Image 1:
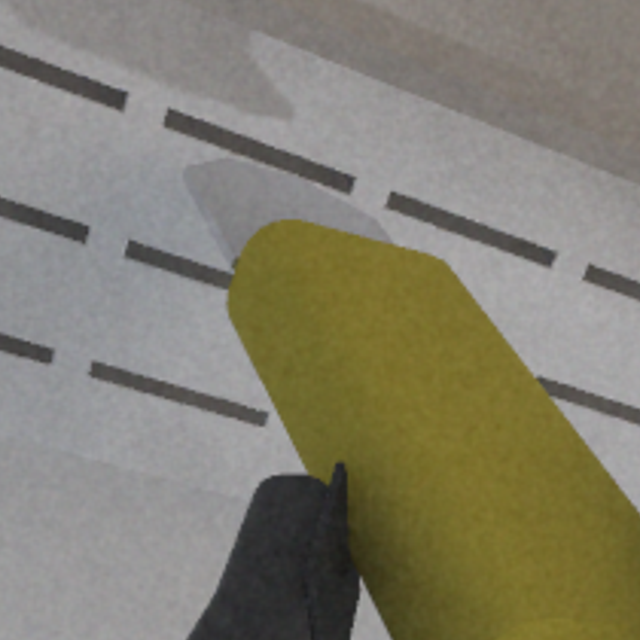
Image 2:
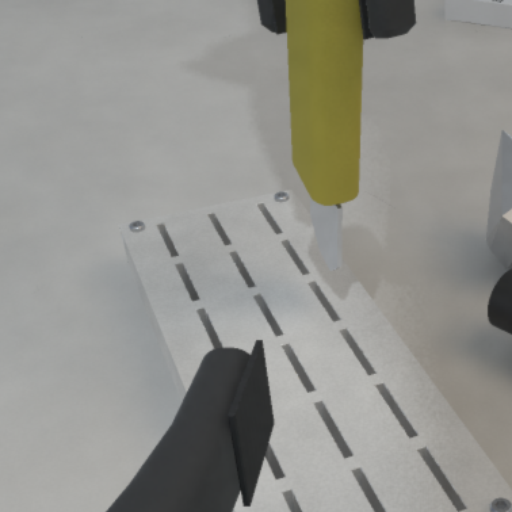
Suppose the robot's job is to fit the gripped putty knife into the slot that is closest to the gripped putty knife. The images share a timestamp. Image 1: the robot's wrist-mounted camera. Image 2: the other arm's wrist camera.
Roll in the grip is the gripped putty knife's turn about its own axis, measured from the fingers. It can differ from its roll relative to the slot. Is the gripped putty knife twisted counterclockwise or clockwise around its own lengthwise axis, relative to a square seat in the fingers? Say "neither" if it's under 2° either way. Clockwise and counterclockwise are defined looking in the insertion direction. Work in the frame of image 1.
clockwise
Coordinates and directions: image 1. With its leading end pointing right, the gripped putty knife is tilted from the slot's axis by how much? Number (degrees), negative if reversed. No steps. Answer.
-13
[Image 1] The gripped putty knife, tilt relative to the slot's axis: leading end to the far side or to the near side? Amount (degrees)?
near side, 5°
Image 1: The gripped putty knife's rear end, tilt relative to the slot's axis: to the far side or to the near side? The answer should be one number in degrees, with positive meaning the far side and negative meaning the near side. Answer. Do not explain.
5
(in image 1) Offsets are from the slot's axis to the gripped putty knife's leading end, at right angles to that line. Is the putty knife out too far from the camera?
No
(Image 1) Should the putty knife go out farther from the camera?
Yes
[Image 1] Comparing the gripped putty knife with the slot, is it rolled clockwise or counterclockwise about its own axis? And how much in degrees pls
0°
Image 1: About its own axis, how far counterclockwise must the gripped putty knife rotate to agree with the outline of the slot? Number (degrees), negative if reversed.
0
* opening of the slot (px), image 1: (261, 153)
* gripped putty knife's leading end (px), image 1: (264, 170)
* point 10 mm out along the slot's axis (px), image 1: (262, 179)
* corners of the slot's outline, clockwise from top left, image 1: (167, 108), (356, 178), (349, 195), (162, 126)
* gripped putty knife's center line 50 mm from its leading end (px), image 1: (402, 387)
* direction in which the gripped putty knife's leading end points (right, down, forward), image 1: [-0.41, -0.60, 0.69]
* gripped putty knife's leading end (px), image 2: (325, 260)
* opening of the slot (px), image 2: (323, 300)
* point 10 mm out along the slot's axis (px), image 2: (320, 272)
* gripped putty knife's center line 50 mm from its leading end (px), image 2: (324, 120)
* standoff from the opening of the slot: 13 mm
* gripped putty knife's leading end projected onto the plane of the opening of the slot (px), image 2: (329, 297)
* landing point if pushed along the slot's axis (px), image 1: (262, 136)
